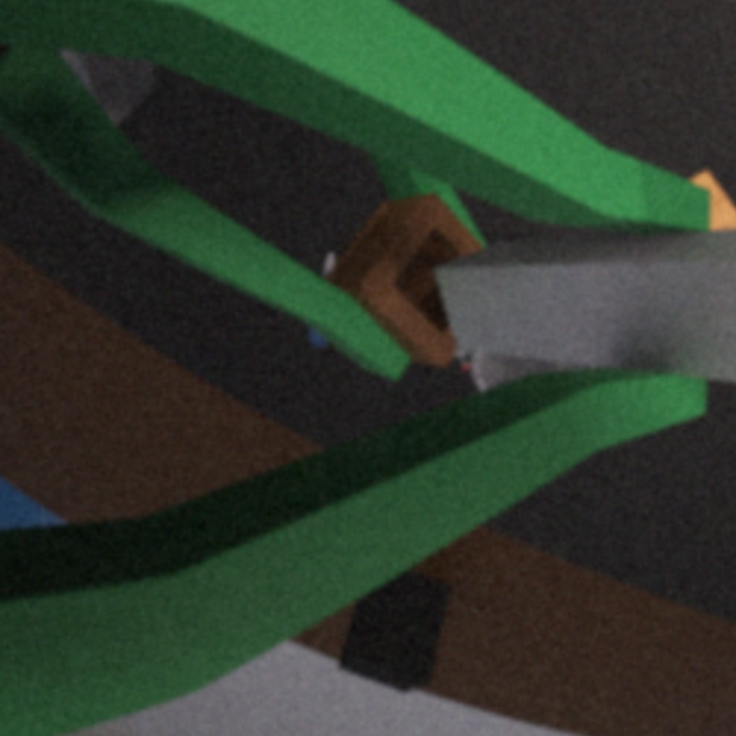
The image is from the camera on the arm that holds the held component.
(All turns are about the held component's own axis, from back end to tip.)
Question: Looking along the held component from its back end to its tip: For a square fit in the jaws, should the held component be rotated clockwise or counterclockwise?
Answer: Clockwise
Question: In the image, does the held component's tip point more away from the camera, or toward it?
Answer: Away
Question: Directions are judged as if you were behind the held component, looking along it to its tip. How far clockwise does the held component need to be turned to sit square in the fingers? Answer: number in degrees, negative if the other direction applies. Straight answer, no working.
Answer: 21.4
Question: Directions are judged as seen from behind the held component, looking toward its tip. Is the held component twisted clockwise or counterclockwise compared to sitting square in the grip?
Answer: Counterclockwise
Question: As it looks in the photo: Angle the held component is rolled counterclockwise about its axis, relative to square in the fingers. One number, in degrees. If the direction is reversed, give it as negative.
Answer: 21.4
